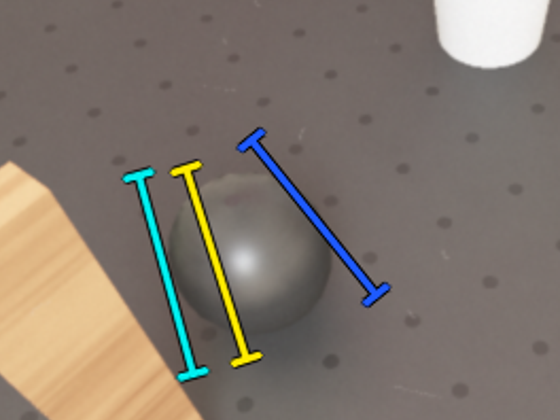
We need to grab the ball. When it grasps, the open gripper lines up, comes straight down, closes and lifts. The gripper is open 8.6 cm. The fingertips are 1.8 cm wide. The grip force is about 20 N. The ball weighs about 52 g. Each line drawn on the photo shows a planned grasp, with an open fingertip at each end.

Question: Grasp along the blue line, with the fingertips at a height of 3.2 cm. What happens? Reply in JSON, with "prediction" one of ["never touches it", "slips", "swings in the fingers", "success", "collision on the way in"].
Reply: {"prediction": "slips"}
